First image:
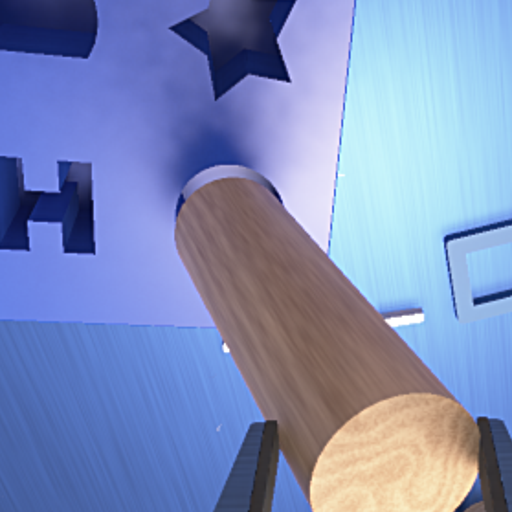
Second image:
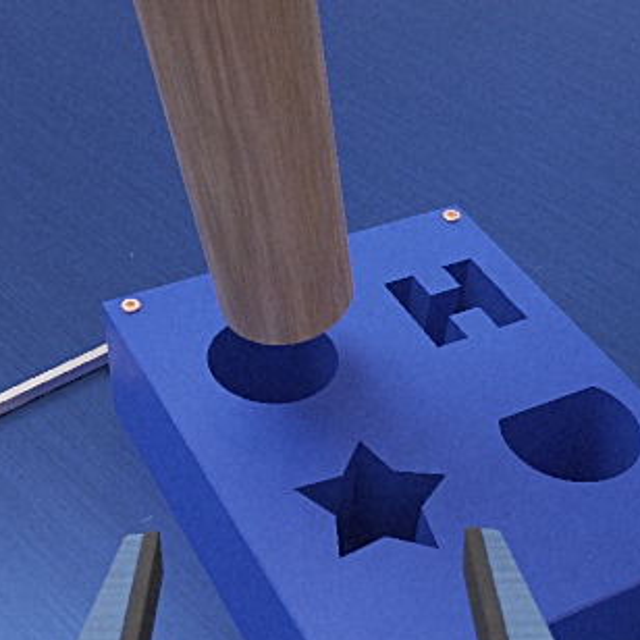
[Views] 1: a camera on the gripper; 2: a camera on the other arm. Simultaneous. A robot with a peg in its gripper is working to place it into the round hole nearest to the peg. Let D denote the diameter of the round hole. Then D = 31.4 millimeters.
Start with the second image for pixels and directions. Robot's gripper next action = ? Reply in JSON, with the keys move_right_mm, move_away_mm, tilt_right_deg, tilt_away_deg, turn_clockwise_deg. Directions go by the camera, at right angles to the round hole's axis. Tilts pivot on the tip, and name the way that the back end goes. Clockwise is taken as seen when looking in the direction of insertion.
{"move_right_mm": -2.4, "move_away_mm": 3.5, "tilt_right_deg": 10, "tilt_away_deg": 7, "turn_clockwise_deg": 0}
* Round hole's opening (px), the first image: [231, 219]
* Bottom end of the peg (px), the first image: [231, 233]
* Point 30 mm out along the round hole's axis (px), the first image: [233, 260]
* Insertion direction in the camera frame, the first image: [-0.15, -0.54, 0.83]
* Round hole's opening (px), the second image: [273, 357]
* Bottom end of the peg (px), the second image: [286, 292]
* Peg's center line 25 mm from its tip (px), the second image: [268, 205]
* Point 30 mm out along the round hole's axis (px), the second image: [276, 253]
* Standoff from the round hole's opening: 22.2 mm
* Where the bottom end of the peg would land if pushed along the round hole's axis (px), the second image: [282, 367]
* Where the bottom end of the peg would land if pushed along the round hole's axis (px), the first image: [229, 204]
